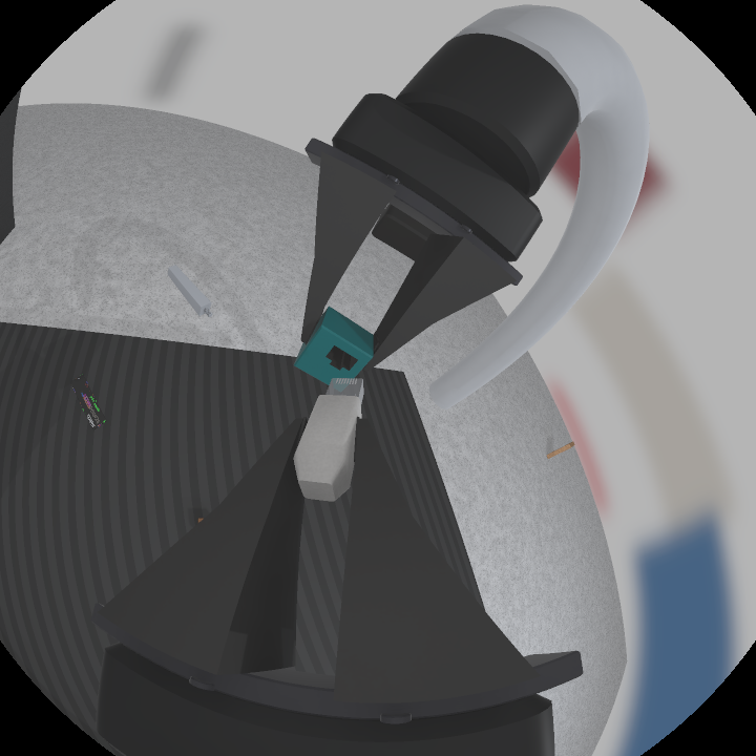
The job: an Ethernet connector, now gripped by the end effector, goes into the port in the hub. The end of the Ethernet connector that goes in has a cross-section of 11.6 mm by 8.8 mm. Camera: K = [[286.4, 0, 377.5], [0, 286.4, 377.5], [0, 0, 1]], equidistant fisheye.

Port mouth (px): (341, 358)
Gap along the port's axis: 16.2 mm
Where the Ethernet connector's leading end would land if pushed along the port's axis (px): (351, 361)
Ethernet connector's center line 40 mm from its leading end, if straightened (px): (337, 475)
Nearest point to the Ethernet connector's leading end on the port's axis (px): (337, 382)

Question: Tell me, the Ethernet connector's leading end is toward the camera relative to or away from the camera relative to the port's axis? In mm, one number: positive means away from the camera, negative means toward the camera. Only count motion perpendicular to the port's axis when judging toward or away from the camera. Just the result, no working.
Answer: 0.6

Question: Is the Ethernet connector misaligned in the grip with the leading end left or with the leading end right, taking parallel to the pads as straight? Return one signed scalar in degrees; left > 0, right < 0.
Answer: -5

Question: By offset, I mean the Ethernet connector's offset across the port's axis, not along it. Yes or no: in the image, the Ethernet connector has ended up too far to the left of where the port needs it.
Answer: No

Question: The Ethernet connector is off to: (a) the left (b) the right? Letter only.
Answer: b

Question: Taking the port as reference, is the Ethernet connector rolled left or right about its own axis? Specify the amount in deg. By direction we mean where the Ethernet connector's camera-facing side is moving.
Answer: Left, 39°

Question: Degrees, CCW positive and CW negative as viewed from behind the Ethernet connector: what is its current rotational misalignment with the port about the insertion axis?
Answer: 39°

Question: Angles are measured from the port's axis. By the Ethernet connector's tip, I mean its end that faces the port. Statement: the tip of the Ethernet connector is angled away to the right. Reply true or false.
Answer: true

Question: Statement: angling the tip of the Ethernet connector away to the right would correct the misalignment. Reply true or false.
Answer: false

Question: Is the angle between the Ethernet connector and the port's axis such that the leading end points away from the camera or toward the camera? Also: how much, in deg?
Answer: Away, 3°

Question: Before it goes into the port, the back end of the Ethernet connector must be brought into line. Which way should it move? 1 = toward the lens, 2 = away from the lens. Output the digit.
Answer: 2
